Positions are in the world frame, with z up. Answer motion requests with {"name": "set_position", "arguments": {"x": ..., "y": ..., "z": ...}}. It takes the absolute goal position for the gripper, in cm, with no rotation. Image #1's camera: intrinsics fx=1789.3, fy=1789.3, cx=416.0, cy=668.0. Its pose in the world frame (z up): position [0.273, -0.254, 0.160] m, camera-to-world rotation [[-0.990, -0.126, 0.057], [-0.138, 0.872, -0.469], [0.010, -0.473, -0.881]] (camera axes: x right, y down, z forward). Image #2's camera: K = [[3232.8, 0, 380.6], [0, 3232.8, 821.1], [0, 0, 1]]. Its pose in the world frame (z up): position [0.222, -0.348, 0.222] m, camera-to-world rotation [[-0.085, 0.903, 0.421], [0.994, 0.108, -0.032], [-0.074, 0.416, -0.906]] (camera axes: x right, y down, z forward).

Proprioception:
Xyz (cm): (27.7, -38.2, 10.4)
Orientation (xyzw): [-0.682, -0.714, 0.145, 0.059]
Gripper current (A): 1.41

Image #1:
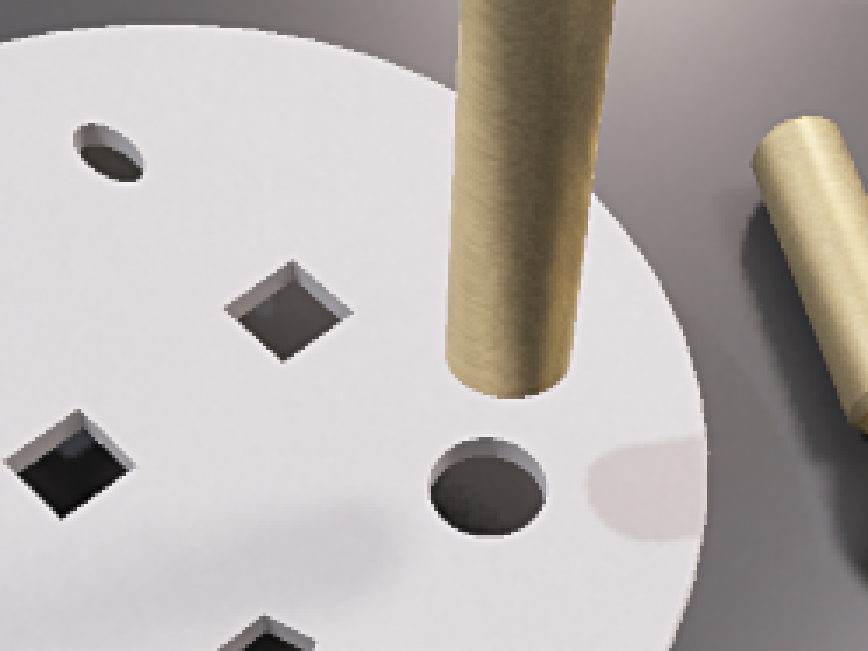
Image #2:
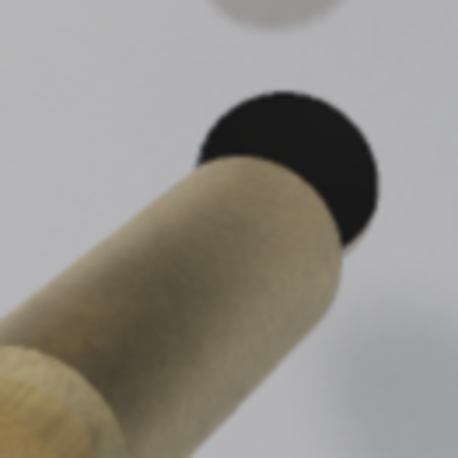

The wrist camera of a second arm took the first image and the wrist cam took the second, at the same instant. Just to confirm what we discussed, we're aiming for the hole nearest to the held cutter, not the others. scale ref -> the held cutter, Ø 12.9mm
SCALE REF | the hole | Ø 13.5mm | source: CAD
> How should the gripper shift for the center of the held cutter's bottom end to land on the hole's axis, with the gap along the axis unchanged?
{"name": "set_position", "arguments": {"x": 27.8, "y": -38.2, "z": 10.4}}
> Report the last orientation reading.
[-0.682, -0.714, 0.145, 0.059]
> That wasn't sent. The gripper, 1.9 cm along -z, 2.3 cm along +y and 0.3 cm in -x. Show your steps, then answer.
Now at (27.7, -38.2, 10.4)
Move by (-0.3, 2.3, -1.9)
x: 27.7 - 0.3 = 27.4
y: -38.2 + 2.3 = -35.9
z: 10.4 - 1.9 = 8.5
Answer: {"name": "set_position", "arguments": {"x": 27.4, "y": -35.9, "z": 8.5}}
